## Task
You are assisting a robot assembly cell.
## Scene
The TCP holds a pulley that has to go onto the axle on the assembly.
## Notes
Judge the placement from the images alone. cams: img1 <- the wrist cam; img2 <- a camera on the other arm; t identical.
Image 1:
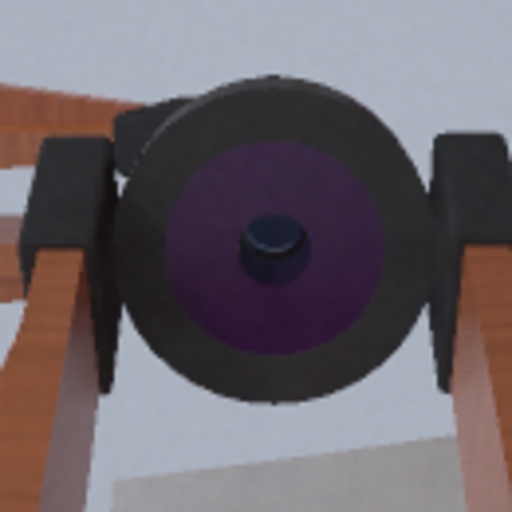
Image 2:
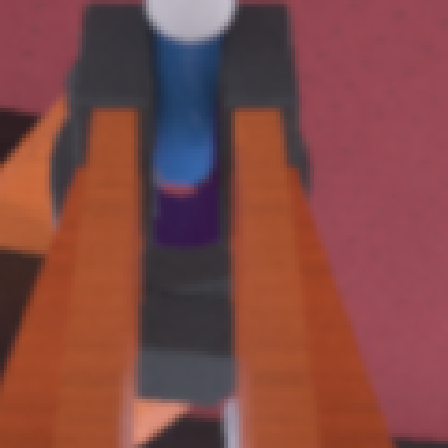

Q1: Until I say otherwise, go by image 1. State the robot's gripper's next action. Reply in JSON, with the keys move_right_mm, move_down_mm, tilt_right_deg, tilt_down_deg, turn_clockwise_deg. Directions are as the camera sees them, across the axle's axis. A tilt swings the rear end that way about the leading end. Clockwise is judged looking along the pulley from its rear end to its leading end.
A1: {"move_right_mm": 0.0, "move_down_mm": -0.3, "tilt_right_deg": 0, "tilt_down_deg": 0, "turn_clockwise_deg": 0}
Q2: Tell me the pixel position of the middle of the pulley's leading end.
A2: [274, 226]
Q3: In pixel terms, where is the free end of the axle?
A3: [274, 221]
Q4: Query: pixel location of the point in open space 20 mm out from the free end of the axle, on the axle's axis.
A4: [274, 262]
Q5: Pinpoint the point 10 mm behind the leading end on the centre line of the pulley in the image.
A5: [274, 246]
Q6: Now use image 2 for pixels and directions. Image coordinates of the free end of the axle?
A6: [182, 162]
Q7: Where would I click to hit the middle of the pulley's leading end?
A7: [180, 168]
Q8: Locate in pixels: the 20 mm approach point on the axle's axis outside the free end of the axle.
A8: [179, 228]
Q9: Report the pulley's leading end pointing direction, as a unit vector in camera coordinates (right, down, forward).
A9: [0.03, -0.58, -0.81]
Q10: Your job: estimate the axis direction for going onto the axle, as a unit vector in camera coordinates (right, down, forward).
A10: [0.03, -0.58, -0.81]
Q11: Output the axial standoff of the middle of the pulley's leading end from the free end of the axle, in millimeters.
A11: 1.6 mm
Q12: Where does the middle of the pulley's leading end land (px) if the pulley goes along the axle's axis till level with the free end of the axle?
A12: [180, 162]
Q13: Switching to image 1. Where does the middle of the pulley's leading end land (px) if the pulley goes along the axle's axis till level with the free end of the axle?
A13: [274, 224]
